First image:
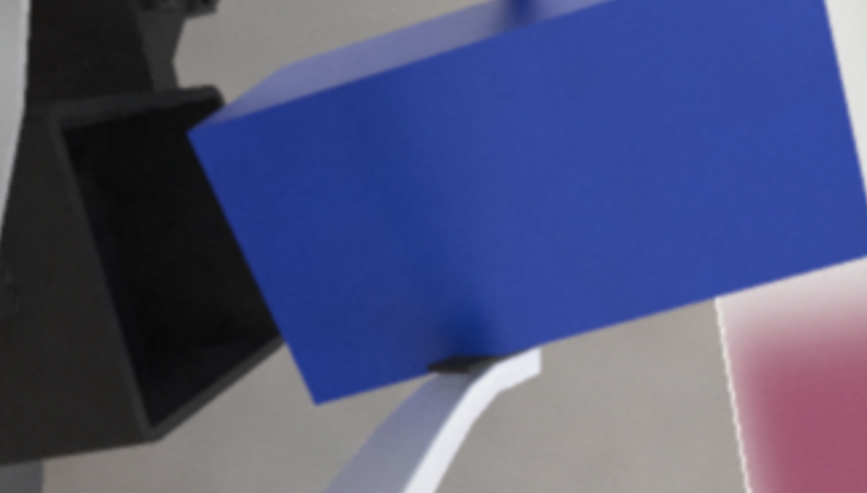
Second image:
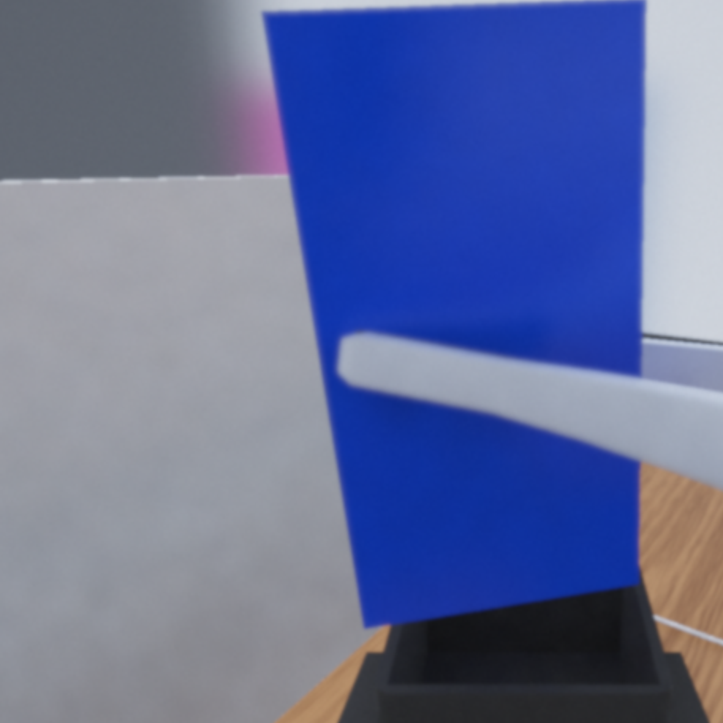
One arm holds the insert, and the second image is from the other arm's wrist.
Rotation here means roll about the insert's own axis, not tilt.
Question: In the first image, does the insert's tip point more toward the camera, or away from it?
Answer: Away
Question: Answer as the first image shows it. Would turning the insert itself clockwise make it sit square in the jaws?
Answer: Yes
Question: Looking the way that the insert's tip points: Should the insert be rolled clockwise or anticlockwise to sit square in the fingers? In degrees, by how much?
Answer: 21° clockwise
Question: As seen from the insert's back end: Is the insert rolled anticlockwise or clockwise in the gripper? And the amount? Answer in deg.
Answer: 21° anticlockwise
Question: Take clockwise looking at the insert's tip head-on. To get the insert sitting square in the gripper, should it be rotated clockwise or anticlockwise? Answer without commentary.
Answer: Anticlockwise
